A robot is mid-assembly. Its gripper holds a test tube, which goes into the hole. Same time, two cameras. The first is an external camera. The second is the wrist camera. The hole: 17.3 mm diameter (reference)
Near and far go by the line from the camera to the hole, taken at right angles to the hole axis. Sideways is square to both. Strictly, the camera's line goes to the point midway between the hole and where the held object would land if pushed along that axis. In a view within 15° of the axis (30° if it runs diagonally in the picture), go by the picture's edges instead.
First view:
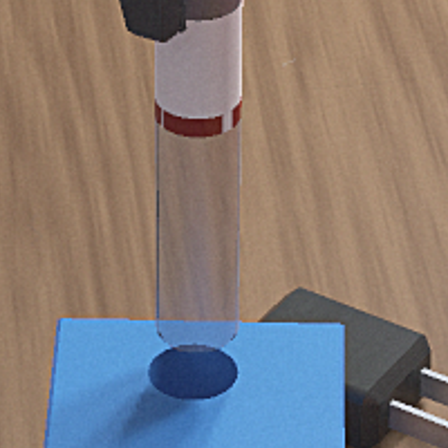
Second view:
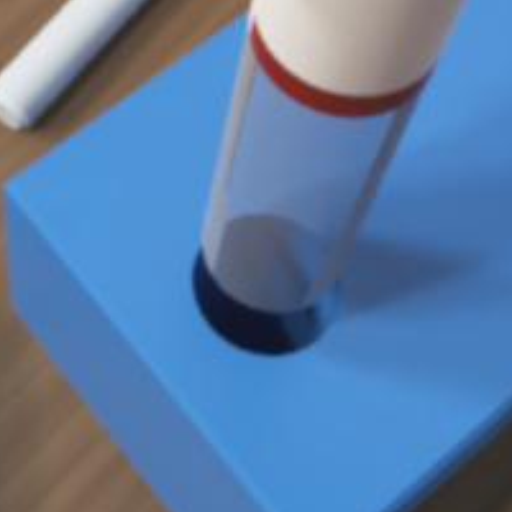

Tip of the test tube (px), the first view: x=197, y=330
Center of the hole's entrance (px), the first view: x=193, y=372
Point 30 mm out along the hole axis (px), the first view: x=193, y=245
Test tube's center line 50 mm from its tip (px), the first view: x=197, y=111
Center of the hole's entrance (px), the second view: x=265, y=283
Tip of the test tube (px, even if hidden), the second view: x=271, y=246
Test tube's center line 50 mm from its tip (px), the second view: x=344, y=30
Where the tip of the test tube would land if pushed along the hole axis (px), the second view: x=261, y=277
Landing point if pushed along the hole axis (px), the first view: x=197, y=372
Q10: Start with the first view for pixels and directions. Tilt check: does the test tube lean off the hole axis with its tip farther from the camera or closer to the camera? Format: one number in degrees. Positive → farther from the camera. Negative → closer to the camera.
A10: 0
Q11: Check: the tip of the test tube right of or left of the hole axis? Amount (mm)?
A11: Right, 0.8 mm
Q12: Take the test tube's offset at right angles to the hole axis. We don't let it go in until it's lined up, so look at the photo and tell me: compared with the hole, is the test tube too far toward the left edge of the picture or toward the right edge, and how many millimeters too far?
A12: Toward the right edge, 0.8 mm
